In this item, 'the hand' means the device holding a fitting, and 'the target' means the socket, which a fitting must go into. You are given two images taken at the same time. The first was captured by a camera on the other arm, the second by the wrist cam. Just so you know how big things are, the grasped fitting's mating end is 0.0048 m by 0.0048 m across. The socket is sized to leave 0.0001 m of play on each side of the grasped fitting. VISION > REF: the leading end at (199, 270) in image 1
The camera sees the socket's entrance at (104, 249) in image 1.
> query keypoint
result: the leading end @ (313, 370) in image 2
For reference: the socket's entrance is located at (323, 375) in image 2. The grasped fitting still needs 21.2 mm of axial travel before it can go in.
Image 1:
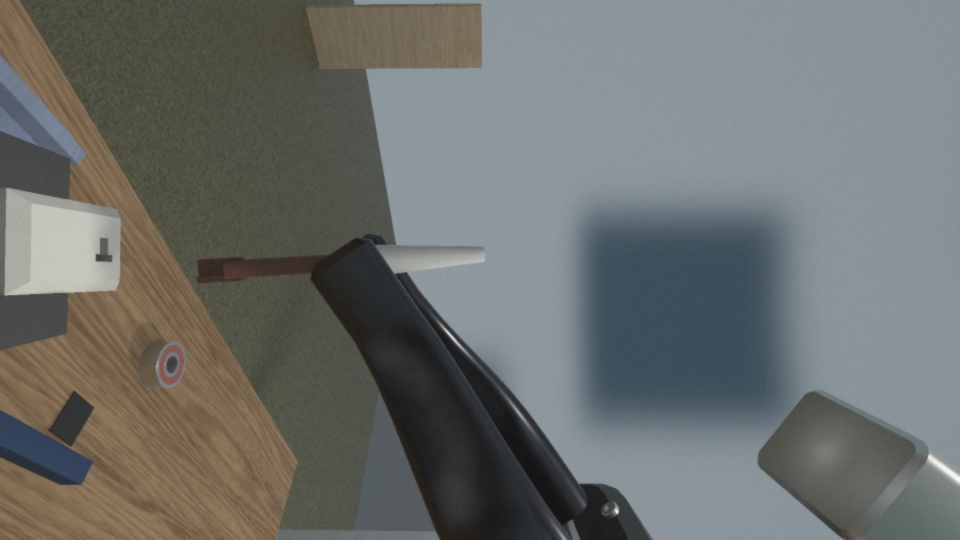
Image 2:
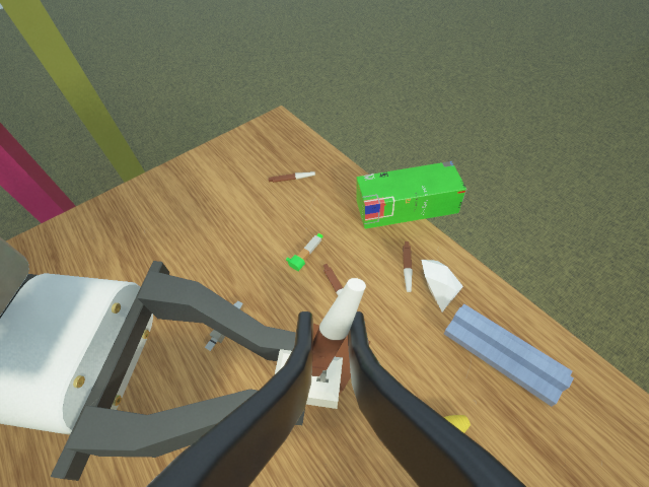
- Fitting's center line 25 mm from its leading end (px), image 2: (326, 343)
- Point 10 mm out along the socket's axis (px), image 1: (152, 250)
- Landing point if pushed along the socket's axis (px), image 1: (94, 270)
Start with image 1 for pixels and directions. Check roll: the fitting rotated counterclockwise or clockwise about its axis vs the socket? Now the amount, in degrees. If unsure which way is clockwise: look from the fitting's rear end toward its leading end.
6.0 degrees counterclockwise
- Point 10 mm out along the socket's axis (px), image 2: (323, 368)
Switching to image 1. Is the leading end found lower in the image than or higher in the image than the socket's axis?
Lower
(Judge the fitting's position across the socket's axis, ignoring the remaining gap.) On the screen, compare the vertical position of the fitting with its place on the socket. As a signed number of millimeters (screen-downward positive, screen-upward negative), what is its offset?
+4.3 mm
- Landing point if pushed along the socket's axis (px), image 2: (314, 385)
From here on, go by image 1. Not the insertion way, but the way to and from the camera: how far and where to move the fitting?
3.1 mm farther from the camera
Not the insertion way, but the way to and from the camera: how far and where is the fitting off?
3.1 mm too close to the camera
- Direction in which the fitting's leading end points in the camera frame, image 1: [-0.97, 0.06, -0.24]
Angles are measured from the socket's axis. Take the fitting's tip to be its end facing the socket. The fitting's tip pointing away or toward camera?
toward
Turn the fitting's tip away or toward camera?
away
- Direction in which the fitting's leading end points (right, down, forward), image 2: [-0.20, 0.60, 0.77]
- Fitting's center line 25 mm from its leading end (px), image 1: (324, 263)
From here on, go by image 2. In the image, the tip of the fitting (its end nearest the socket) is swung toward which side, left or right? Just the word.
left
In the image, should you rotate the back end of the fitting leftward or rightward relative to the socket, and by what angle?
Leftward, 11.5°
